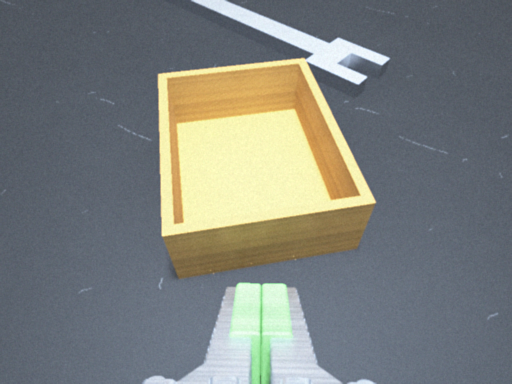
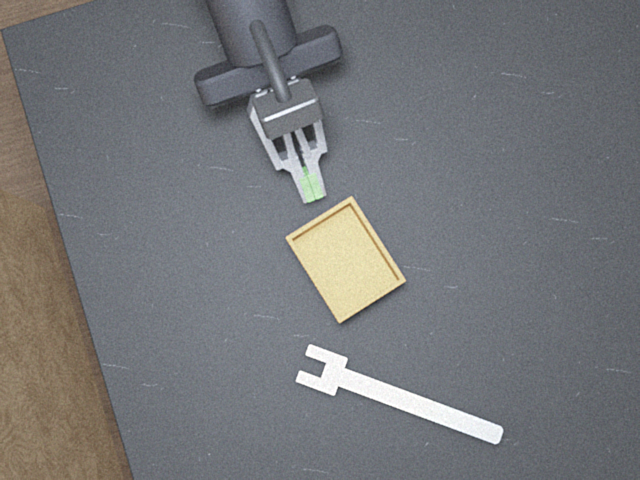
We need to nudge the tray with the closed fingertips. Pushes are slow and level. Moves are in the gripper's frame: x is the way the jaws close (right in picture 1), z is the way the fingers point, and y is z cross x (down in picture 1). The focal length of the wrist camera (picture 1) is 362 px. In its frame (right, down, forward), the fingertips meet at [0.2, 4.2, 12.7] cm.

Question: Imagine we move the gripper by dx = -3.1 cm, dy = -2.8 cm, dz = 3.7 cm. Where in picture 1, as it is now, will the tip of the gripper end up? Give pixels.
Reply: [190, 205]

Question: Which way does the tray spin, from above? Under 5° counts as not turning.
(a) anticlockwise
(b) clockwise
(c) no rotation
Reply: b

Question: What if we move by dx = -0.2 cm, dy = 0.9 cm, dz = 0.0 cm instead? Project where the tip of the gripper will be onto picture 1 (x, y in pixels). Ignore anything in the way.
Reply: [254, 333]

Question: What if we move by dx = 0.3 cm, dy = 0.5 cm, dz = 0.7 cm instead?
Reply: [268, 315]

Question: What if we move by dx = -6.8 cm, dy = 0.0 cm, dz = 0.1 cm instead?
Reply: [71, 307]
